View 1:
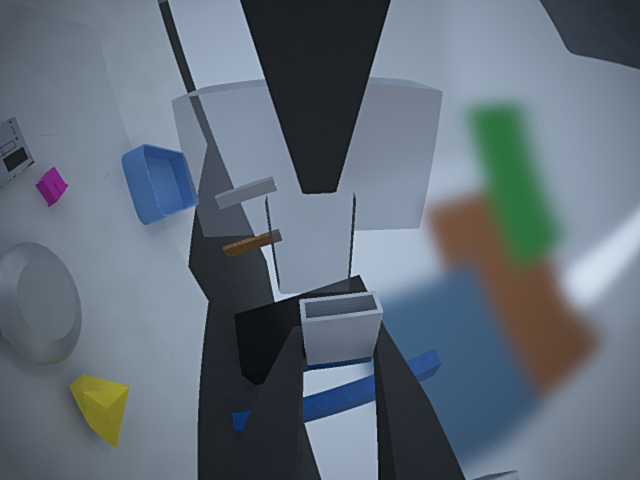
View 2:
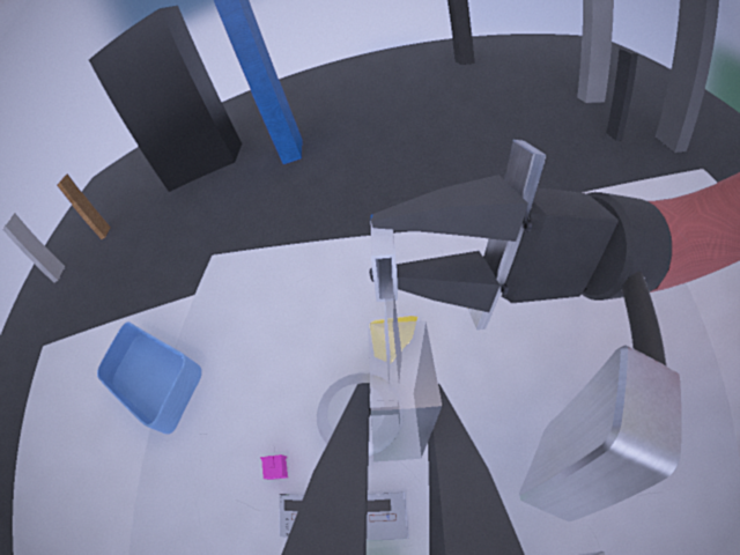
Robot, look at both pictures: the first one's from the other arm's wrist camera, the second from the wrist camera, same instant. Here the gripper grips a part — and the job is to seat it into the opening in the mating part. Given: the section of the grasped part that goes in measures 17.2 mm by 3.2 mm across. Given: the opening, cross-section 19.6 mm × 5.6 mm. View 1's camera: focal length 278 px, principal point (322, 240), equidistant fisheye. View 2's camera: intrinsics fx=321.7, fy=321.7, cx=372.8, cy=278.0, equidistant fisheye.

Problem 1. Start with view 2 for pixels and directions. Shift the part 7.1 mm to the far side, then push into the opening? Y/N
No. That move goes the wrong way. Roll the part 5° counterclockwise, as seen from its back end. Move the part 7.1 mm to the near side. Then push it straight in.
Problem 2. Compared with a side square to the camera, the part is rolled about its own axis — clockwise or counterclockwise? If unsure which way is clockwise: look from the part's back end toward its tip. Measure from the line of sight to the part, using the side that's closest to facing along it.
clockwise
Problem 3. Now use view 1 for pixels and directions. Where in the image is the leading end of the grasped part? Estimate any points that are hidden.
(314, 288)
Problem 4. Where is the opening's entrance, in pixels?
(340, 306)
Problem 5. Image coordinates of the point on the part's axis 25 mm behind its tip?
(310, 199)
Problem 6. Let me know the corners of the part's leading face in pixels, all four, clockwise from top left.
(281, 284), (346, 282), (347, 291), (281, 294)
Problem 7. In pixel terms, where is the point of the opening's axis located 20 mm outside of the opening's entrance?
(343, 248)
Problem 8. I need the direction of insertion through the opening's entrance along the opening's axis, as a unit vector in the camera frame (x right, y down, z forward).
[0.02, 0.81, 0.59]
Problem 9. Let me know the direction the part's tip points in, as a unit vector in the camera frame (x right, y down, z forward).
[0.01, 0.79, 0.61]
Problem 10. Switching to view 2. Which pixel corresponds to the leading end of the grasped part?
(388, 310)
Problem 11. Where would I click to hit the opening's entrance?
(385, 279)
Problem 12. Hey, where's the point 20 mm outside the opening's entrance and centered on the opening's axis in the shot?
(387, 321)
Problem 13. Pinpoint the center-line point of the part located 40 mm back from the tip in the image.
(399, 415)
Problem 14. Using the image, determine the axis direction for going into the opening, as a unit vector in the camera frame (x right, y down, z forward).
[-0.01, -0.66, 0.75]
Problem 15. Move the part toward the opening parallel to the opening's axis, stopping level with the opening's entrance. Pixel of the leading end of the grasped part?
(387, 293)
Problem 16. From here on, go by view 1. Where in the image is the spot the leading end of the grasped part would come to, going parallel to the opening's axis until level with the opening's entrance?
(315, 310)
